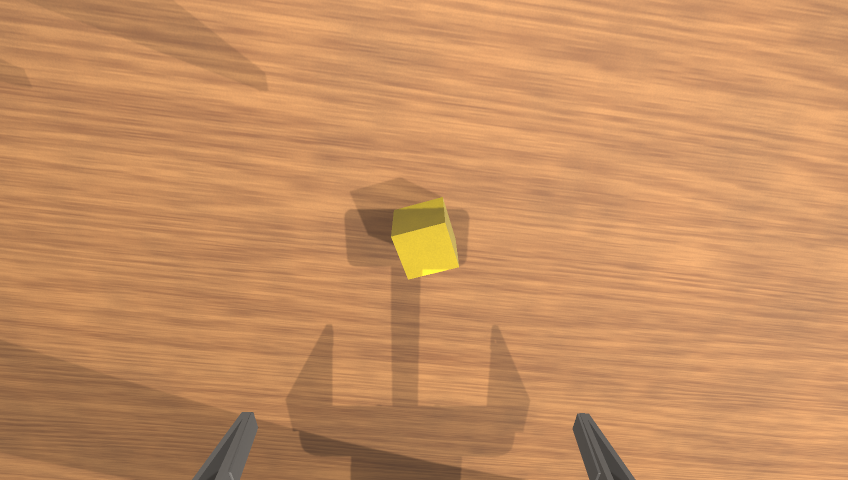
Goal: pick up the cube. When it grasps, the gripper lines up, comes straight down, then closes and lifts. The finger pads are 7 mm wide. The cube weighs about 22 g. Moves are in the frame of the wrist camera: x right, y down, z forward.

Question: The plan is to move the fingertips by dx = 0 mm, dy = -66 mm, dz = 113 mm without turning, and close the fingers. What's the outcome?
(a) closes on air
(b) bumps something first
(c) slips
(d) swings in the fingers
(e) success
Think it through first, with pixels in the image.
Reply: Open fingertips: (335, 215) and (503, 216)
Their height above the table: 9 mm
Way in: clear.
The fingers overlap it by 20 mm from their tips.
Width at the pads: 30 mm
Once gripped, the pads press on it about 10° from head-on.
Weight: about 22 g
Center of mass: (425, 237), 12 mm horizontally from the middle of where it's gripped
The pads can hold that.
Answer: e

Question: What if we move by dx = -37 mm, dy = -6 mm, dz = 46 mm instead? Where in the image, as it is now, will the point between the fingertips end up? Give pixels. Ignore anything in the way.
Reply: (326, 356)

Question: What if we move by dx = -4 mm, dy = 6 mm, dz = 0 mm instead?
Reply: (401, 441)

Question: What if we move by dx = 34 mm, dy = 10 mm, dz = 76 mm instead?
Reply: (490, 373)

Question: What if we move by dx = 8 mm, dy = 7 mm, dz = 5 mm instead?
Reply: (443, 435)

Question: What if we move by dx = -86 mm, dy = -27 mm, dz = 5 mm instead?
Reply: (134, 322)

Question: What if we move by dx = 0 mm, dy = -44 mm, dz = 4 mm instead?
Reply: (416, 268)
